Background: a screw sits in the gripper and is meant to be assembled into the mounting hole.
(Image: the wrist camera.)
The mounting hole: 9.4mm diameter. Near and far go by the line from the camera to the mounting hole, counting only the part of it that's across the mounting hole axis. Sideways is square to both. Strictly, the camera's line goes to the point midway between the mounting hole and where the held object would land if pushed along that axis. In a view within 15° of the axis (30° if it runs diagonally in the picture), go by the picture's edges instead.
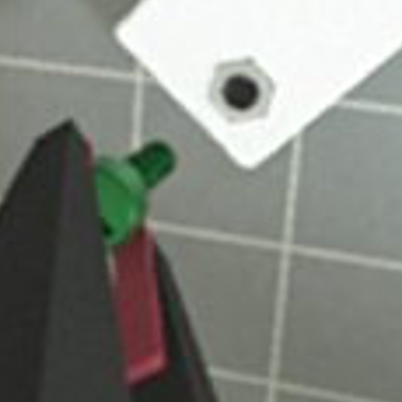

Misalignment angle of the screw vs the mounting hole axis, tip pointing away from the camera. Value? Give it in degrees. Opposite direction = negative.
7

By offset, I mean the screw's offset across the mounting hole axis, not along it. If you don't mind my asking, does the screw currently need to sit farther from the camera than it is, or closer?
closer

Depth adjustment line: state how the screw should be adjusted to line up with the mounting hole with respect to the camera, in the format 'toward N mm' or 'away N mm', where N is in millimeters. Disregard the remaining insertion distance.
toward 8 mm

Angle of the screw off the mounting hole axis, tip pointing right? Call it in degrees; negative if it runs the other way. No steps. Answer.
8

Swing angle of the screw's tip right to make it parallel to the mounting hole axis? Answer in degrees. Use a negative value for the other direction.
-8

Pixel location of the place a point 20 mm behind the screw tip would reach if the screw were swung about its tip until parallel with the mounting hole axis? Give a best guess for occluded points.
[136, 200]

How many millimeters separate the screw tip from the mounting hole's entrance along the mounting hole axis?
35 mm

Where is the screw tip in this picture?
[158, 158]

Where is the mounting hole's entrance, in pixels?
[240, 92]

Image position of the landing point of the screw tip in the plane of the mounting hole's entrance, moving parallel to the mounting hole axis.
[189, 102]

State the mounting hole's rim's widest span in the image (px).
40

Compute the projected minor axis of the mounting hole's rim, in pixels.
37

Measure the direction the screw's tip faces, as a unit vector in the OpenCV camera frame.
[0.34, -0.08, 0.94]

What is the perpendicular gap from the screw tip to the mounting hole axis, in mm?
13
